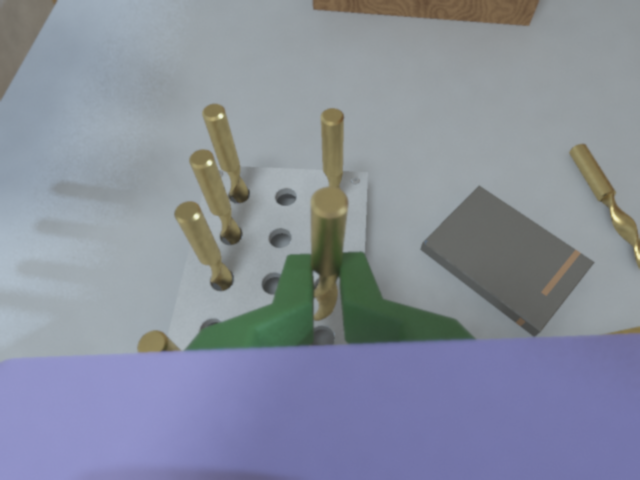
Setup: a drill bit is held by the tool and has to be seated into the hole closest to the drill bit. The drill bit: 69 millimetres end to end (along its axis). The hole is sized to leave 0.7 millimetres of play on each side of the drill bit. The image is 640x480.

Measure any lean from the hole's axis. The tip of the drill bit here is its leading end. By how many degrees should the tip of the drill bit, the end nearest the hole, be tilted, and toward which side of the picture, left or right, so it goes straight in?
2° to the right
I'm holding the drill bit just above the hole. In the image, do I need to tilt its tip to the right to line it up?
Yes
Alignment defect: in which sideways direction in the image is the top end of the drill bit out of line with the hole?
Right
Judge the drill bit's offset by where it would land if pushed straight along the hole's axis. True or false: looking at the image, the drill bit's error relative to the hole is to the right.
True
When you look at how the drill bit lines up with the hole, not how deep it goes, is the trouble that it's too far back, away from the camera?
Yes
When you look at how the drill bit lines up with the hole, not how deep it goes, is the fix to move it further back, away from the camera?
No
